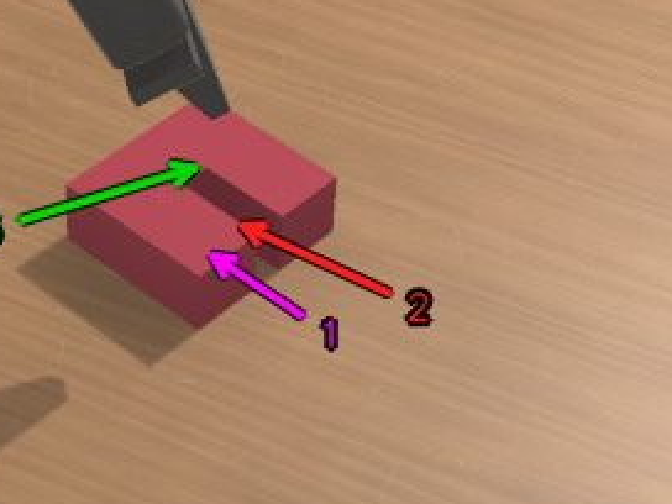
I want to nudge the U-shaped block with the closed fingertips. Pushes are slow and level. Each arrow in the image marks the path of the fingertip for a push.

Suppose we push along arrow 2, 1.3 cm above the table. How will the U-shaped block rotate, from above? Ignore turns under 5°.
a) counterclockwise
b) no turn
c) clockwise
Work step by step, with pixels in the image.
The push goes from [388, 292] to [243, 225].
In the image, it goes mostly left.
The center of mass is at [197, 206].
The push's line passes through the center of mass.
Pushing left, through the center of mass, slides it with almost no turn.
Answer: b
